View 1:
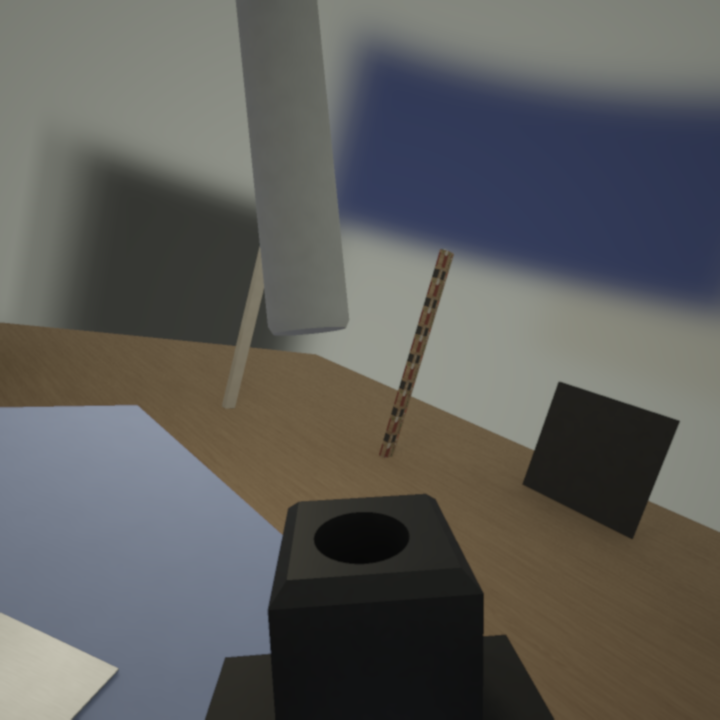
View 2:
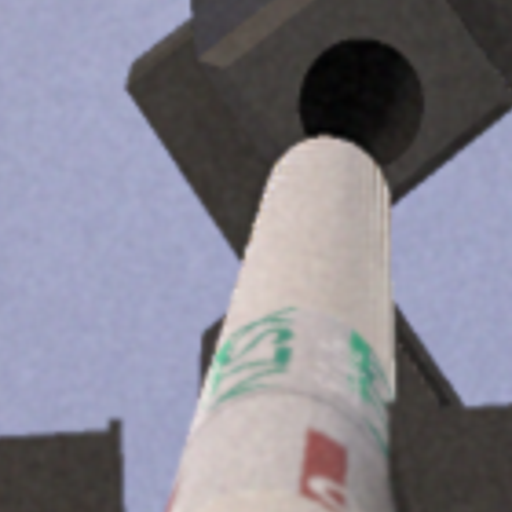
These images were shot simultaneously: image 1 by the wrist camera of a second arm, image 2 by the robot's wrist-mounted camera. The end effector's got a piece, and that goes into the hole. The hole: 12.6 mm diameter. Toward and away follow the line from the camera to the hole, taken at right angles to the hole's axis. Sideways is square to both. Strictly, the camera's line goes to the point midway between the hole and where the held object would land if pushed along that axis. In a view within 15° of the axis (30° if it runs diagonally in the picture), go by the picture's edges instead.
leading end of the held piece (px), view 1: (309,331)
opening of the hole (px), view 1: (361,535)
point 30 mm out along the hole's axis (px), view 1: (353,305)
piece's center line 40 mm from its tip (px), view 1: (279,22)
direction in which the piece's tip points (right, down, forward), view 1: [0.10, 0.99, -0.01]
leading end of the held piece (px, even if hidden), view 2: (327,203)
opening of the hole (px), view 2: (361,104)
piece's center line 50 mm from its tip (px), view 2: (297,421)
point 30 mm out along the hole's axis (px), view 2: (409,205)
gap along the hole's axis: 26.8 mm
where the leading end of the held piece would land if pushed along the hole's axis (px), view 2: (298,112)
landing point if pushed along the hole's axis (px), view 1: (319,525)
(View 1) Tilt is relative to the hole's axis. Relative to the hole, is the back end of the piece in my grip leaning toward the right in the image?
No
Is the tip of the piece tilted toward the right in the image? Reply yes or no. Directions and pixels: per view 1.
yes
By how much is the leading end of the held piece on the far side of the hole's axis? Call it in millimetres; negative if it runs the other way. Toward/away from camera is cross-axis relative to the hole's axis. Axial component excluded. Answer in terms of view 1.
3.1
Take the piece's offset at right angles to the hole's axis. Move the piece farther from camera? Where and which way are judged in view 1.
No
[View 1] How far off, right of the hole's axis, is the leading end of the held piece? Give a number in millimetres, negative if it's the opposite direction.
-5.5
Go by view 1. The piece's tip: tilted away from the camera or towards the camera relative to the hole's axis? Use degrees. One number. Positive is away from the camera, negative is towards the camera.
-9
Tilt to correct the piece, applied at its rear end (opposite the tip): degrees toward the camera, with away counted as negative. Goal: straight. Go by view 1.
9°
